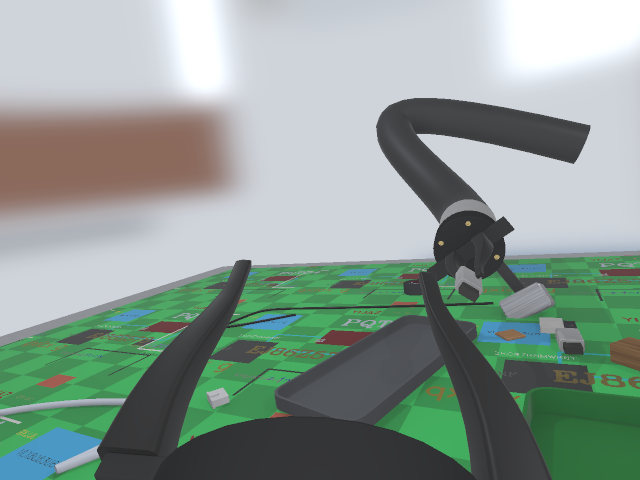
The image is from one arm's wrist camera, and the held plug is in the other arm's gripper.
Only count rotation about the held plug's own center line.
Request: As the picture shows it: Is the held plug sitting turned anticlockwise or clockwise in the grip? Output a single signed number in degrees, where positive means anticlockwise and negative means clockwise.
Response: 20.3
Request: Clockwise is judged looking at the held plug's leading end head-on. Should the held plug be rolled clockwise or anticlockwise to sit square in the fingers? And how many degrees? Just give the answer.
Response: 20.3° clockwise
